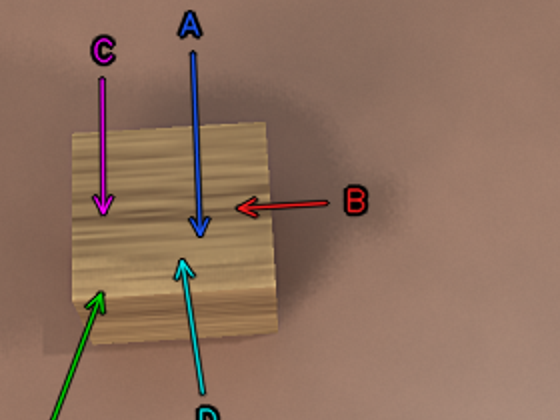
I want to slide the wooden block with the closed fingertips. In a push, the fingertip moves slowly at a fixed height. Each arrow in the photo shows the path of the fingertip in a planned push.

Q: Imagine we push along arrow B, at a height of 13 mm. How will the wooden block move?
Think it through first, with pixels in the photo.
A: The push goes from [326, 203] to [239, 208].
In the photo, it goes mostly left.
The center of mass is at [177, 235]. Projected to the push's height, it's at [179, 244].
The push's line passes above the center of mass.
Pushing left, above the center of mass, turns it counterclockwise.
Answer: It slides, and turns counterclockwise by about 10° (seen from above).
